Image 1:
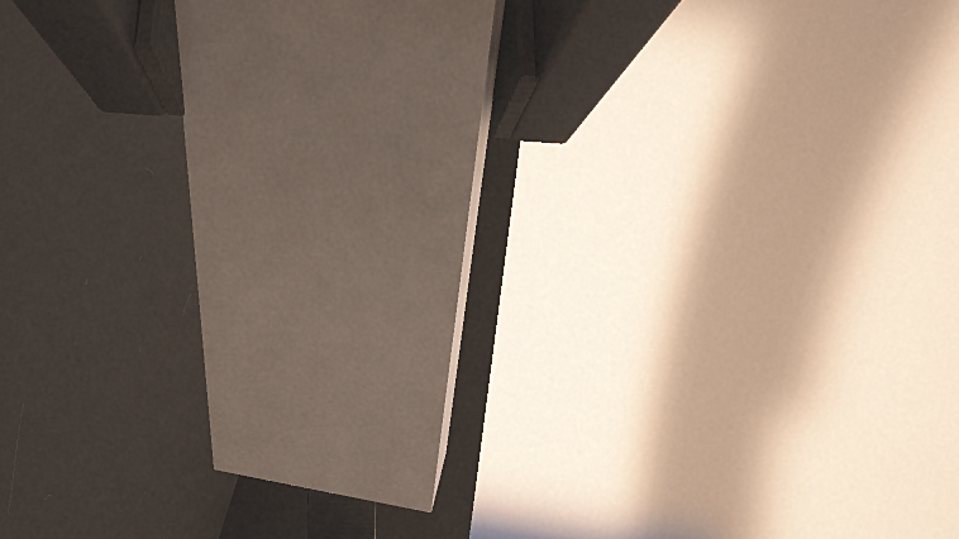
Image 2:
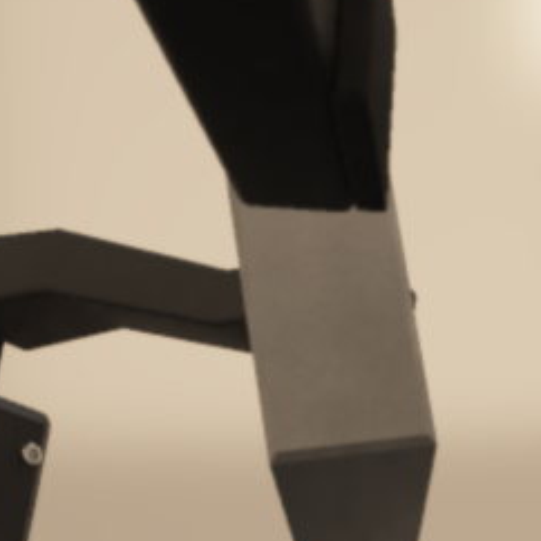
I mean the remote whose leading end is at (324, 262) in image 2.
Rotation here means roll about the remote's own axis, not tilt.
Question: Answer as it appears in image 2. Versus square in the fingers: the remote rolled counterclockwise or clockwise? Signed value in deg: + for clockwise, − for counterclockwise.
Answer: -16
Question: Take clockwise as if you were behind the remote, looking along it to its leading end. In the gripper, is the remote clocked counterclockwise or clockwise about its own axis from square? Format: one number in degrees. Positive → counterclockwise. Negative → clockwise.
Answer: -16
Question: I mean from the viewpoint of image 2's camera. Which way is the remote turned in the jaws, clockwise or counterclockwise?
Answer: Counterclockwise
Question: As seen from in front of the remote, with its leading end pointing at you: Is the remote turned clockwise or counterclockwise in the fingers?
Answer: Counterclockwise
